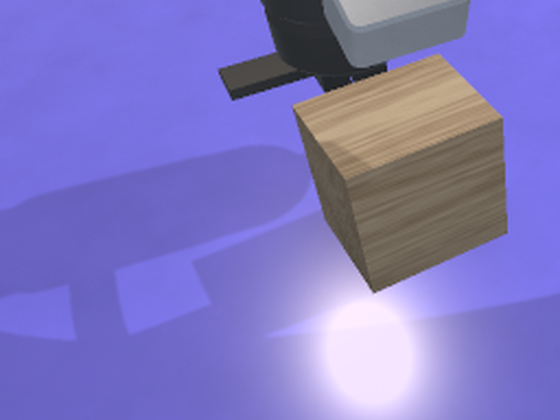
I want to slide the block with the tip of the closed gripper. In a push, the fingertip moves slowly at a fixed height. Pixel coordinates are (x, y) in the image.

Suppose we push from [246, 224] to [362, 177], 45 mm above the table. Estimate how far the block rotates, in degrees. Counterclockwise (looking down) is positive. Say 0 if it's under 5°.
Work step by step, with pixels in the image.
In the image, it goes mostly right.
The center of mass is at [406, 173]. Projected to the push's height, it's at [404, 162].
The push's line passes through the center of mass.
Pushing right, through the center of mass, slides it with almost no turn.
Answer: 0
